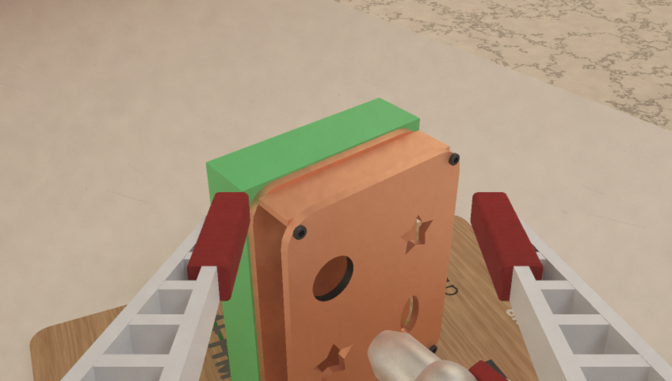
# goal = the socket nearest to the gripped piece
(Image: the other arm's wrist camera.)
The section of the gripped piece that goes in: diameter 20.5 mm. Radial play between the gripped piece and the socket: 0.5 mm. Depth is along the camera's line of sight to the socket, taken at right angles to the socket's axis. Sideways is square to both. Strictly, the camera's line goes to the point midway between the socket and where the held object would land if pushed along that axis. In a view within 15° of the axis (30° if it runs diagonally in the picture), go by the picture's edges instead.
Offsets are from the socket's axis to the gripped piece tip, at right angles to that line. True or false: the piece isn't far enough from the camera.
False

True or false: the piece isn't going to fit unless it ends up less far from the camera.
True

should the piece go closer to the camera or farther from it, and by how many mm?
closer to the camera, 9.8 mm

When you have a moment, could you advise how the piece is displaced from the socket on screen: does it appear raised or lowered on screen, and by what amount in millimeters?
Lowered, 8.2 mm

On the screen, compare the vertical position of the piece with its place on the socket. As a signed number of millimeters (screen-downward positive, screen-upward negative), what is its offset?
+8.2 mm

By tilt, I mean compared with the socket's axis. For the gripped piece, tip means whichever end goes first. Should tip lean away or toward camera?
away
